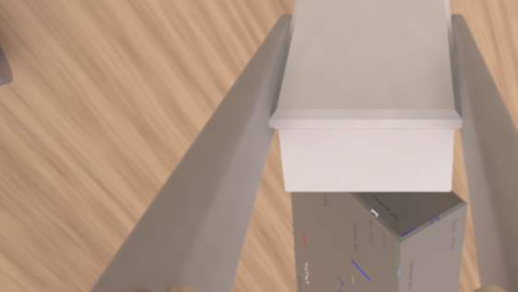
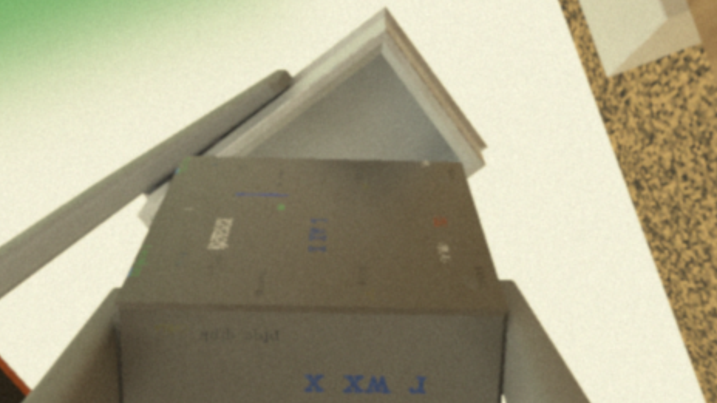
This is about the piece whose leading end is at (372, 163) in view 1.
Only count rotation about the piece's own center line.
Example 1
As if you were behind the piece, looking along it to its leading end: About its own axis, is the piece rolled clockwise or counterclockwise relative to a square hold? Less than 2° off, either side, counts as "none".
Clockwise
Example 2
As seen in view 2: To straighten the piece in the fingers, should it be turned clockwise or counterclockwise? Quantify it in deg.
Counterclockwise, 2°
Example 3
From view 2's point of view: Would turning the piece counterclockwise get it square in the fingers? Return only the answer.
Yes
